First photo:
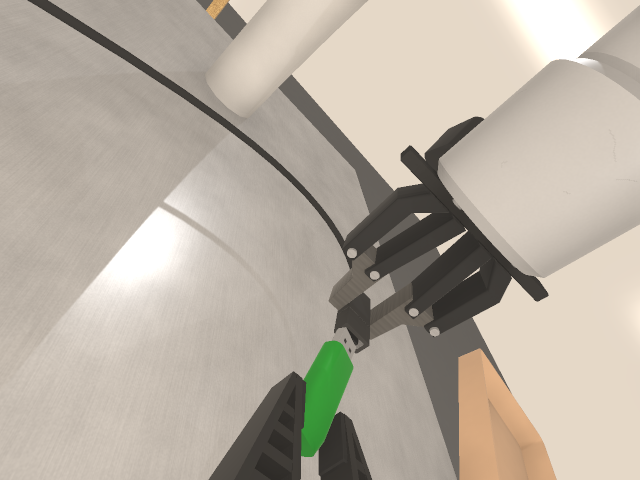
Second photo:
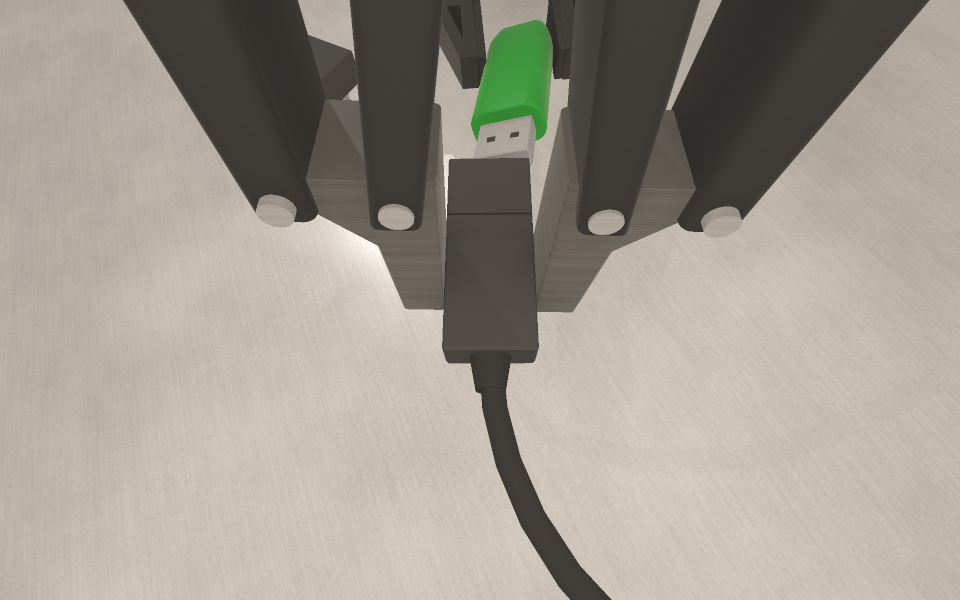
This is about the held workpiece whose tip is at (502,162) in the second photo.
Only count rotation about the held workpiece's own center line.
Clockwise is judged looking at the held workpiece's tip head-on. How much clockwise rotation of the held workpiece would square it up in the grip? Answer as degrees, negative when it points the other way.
15
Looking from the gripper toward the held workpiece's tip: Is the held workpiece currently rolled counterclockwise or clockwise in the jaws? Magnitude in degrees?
clockwise, 15 degrees
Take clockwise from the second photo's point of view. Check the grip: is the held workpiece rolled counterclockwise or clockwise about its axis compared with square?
counterclockwise
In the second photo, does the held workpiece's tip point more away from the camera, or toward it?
toward
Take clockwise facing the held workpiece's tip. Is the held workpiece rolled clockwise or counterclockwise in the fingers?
counterclockwise
